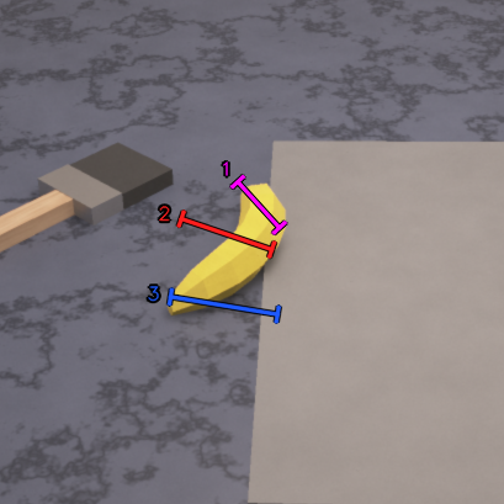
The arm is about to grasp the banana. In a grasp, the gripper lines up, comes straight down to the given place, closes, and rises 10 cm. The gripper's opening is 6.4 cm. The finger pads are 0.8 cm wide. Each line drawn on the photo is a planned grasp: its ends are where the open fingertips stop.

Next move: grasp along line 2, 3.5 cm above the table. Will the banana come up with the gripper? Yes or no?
No
